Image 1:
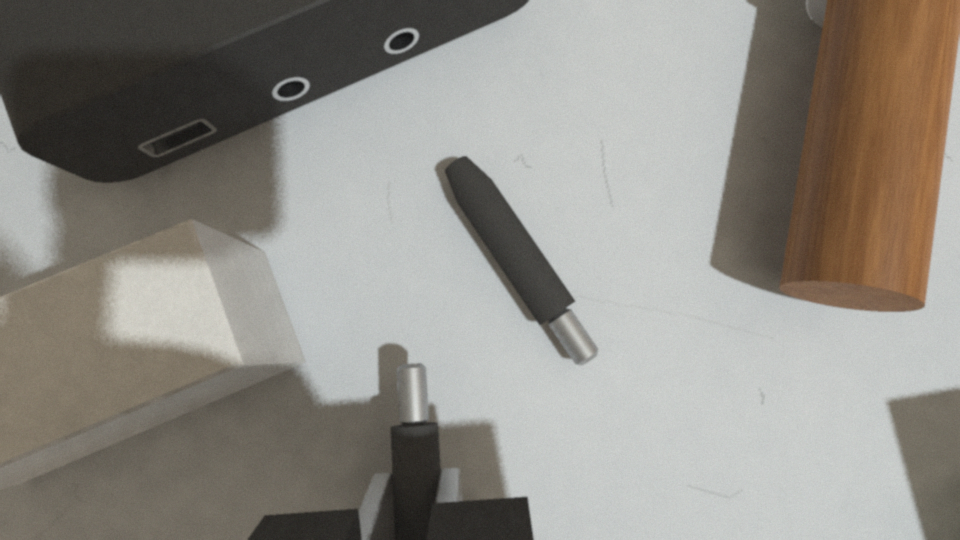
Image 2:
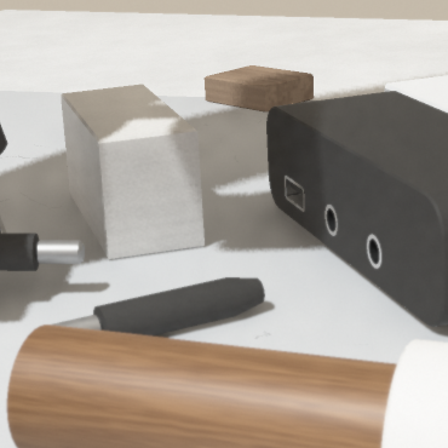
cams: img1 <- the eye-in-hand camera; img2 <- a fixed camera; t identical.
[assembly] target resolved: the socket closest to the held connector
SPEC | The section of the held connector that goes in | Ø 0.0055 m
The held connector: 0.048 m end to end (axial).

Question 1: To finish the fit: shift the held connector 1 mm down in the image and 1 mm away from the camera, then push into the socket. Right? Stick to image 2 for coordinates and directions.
No. Tilt the held connector's rear end 9° down in the image and 19° toward the camera, pivoting on its leading end. Then make that move, and guide it straight in.
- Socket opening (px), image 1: (291, 89)
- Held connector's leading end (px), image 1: (411, 363)
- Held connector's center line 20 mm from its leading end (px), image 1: (417, 476)
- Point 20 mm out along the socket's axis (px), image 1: (328, 174)
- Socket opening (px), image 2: (331, 220)
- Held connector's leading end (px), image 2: (83, 252)
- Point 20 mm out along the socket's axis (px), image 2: (252, 232)
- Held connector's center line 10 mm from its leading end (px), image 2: (40, 252)
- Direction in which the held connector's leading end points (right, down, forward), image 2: [0.99, 0.00, -0.12]
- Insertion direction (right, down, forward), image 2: [0.97, -0.14, 0.21]
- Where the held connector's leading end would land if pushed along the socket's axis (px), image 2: (331, 214)
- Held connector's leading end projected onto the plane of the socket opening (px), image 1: (289, 85)
